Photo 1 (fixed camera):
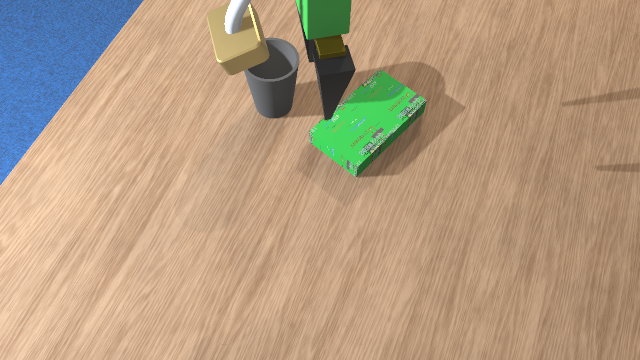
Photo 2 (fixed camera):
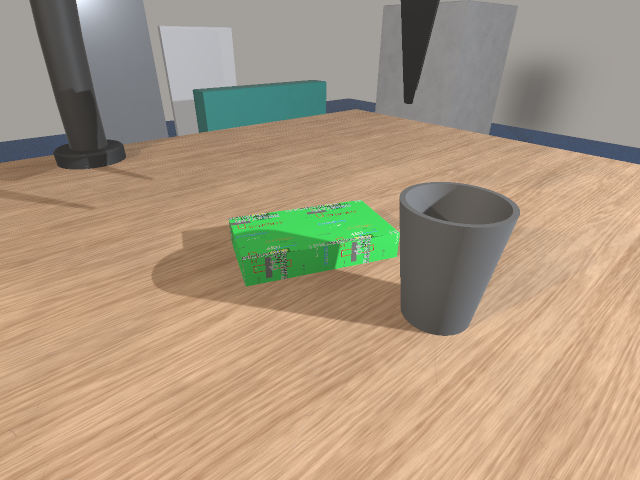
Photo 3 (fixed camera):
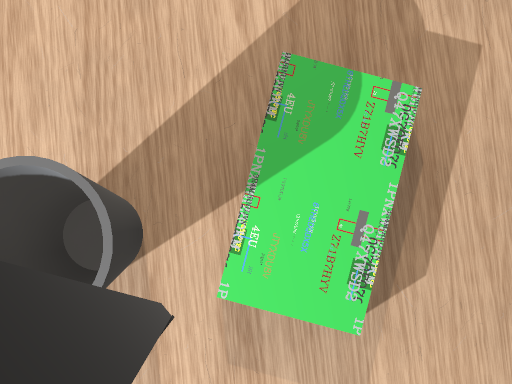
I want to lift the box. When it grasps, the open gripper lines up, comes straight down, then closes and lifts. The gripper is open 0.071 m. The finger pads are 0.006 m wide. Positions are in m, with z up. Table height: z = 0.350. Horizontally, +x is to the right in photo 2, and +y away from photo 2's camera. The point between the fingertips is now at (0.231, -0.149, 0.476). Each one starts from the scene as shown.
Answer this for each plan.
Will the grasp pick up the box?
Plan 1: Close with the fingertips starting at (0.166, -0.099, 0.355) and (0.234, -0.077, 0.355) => No
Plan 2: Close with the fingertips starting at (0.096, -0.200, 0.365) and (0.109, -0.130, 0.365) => No
